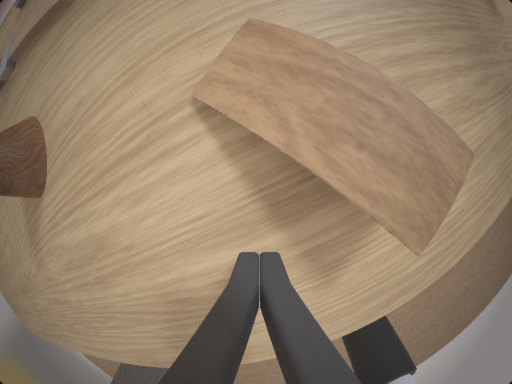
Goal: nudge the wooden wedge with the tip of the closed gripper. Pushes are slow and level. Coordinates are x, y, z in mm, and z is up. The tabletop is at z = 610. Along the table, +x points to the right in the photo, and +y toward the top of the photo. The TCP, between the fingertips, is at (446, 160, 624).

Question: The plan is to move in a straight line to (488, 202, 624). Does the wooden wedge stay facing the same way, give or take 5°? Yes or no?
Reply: No

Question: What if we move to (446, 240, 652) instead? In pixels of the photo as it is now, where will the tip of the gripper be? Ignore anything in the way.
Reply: (260, 8)

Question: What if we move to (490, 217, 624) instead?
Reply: (376, 128)

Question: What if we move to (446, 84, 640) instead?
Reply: (257, 376)
